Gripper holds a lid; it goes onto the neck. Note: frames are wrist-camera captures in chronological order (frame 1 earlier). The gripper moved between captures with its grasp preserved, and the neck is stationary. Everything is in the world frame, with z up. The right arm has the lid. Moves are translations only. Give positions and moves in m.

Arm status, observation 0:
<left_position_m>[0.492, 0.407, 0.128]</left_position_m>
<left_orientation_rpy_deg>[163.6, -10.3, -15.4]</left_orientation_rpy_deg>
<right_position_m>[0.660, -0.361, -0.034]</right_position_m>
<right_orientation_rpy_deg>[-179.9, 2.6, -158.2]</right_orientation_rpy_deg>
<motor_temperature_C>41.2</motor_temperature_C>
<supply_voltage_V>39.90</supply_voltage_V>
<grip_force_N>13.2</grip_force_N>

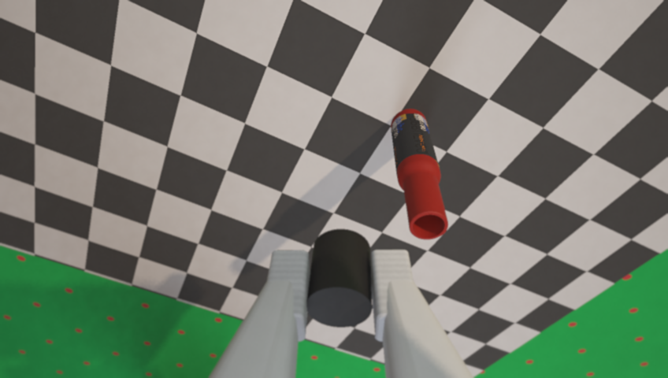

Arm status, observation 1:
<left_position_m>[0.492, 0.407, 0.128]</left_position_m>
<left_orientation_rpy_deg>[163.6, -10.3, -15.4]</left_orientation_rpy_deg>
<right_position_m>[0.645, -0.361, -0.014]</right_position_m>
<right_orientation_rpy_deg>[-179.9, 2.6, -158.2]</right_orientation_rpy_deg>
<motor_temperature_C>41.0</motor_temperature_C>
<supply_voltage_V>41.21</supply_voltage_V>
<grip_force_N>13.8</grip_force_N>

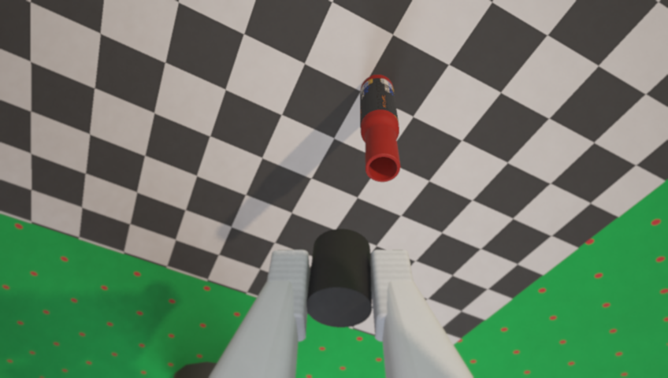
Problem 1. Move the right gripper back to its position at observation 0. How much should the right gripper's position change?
[0.015, 0.000, -0.020]

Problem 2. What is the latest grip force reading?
13.8 N

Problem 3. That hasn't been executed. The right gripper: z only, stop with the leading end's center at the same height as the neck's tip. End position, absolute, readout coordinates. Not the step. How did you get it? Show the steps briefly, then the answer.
Now at [0.645, -0.361, -0.014]
Move by [0.000, 0.000, -0.027]
x: 0.645 + 0.000 = 0.645
y: -0.361 + 0.000 = -0.361
z: -0.014 - 0.027 = -0.041
Final answer: [0.645, -0.361, -0.041]

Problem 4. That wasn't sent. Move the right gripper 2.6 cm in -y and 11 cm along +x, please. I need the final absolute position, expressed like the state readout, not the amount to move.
[0.755, -0.387, -0.014]
